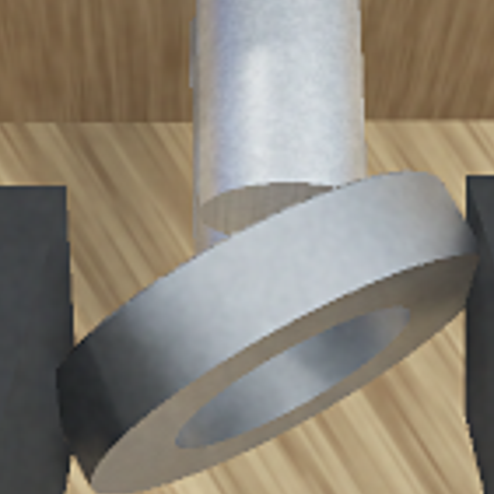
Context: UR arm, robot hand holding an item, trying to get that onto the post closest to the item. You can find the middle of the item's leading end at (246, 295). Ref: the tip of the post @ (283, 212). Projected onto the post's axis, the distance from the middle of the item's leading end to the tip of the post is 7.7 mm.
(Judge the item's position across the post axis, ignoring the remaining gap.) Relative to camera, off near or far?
Near
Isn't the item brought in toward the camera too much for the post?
Yes
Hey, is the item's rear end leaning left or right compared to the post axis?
right
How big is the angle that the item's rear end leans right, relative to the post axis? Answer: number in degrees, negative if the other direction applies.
28
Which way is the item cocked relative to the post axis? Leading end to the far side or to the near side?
near side
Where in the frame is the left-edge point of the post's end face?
(199, 214)
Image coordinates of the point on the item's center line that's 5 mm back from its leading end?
(279, 353)
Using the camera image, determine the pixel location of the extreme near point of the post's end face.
(283, 182)
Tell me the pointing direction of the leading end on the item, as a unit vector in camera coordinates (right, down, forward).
[-0.48, -0.84, 0.25]
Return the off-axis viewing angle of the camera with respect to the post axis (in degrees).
70°
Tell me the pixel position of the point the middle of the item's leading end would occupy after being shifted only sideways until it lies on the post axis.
(286, 308)
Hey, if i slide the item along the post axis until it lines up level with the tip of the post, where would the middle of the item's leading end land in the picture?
(244, 197)
